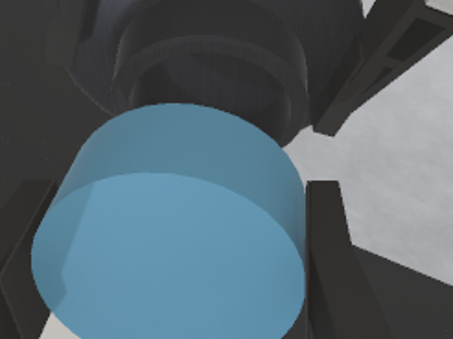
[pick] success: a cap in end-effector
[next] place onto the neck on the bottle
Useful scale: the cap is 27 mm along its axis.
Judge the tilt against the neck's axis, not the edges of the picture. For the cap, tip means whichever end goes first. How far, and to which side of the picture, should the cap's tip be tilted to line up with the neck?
6.3° to the left

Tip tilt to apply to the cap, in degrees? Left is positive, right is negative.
+6.3°

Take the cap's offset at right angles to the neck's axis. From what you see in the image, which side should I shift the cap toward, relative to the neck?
The right

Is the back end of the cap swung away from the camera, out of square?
No

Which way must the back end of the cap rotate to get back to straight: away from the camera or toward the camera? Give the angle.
Away from the camera, 19.0°

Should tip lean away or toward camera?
toward
